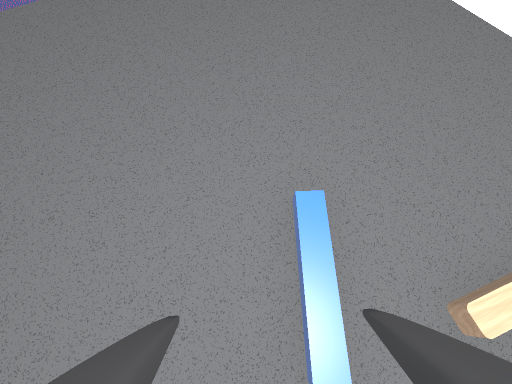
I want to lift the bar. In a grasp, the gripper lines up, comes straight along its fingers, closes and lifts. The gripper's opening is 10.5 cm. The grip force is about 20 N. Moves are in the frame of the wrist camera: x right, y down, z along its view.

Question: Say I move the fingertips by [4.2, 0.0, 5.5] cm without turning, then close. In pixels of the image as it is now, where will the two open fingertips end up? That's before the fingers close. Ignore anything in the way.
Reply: [253, 282] and [384, 278]

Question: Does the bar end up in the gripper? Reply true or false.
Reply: true
